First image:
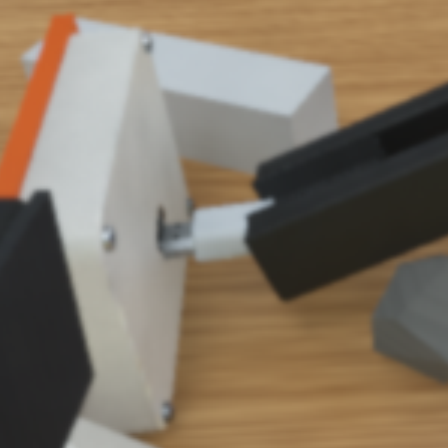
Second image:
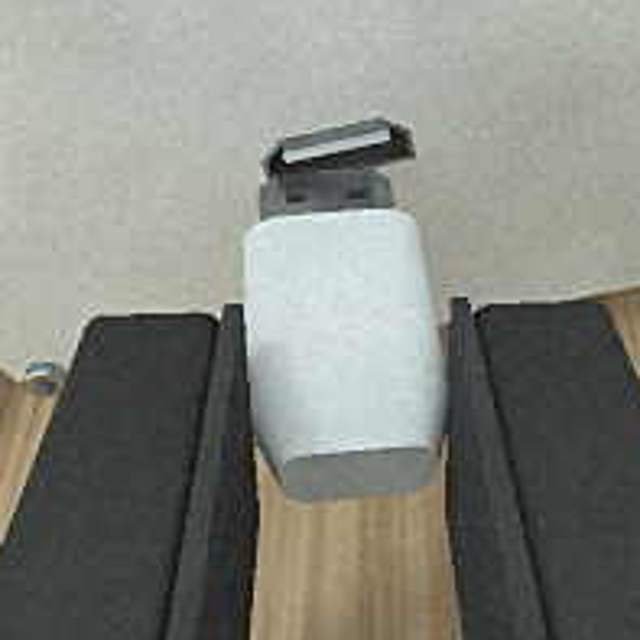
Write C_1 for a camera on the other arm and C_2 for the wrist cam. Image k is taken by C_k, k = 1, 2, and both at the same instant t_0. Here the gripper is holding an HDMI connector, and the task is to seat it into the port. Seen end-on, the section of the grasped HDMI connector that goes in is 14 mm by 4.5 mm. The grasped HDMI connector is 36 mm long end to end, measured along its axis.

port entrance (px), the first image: (160, 225)
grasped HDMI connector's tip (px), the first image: (163, 240)
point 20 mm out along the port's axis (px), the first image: (232, 217)
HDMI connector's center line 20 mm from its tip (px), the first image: (235, 230)
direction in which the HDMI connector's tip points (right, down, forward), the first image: [-0.99, 0.13, -0.08]
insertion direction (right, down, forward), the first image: [-0.99, 0.10, -0.04]
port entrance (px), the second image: (336, 151)
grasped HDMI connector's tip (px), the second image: (323, 184)
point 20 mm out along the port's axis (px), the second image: (345, 296)
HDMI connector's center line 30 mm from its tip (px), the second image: (351, 414)
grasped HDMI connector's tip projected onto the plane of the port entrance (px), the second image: (323, 182)
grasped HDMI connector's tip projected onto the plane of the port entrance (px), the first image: (162, 240)
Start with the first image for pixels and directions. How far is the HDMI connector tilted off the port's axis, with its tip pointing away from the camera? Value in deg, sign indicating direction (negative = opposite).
-2
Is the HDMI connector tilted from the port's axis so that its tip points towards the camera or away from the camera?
towards
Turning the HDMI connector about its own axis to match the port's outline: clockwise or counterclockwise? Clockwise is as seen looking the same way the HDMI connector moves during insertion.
counterclockwise
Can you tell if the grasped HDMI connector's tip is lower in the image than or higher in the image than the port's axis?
lower
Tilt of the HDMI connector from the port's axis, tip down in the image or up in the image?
down
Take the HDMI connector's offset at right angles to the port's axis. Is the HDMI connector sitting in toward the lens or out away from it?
out
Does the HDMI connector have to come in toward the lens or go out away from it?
in
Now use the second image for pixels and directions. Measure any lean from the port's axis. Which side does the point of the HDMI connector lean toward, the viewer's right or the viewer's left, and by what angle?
The viewer's left, 3°
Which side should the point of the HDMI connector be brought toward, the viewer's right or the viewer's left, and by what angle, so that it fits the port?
The viewer's right, 3°
